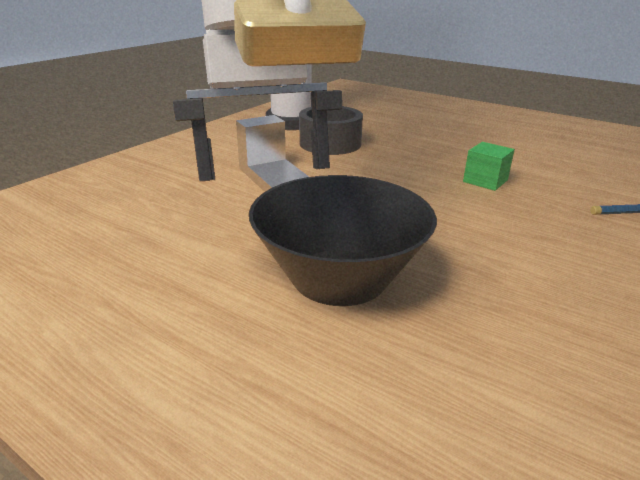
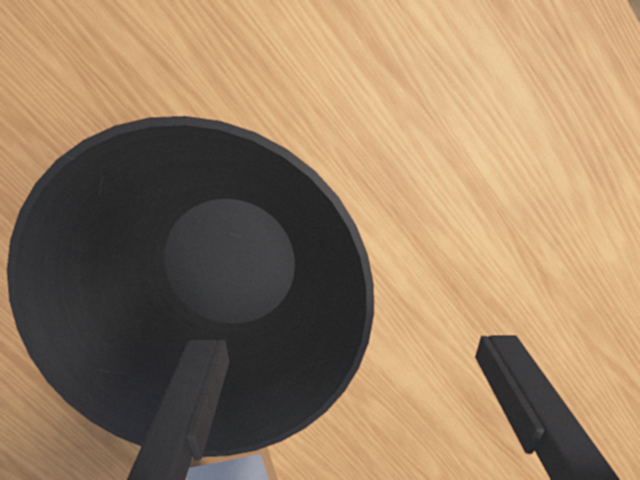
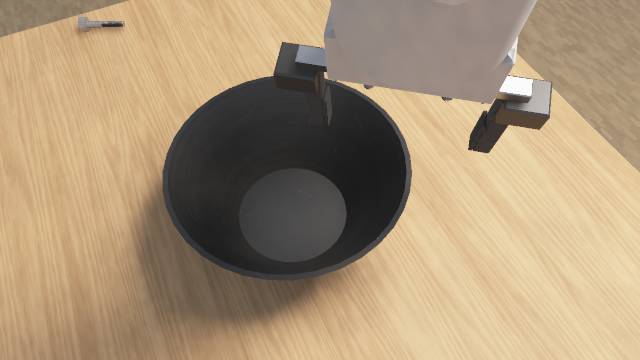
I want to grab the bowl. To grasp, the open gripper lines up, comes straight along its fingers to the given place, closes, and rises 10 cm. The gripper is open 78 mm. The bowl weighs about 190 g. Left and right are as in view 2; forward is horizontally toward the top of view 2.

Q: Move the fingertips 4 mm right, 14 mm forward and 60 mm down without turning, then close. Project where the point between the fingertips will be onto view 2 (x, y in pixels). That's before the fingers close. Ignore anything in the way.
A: (348, 253)

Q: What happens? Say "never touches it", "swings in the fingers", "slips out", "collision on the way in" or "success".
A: swings in the fingers

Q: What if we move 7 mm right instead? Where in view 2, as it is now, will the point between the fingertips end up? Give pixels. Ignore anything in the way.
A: (374, 348)

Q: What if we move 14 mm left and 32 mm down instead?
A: (309, 305)
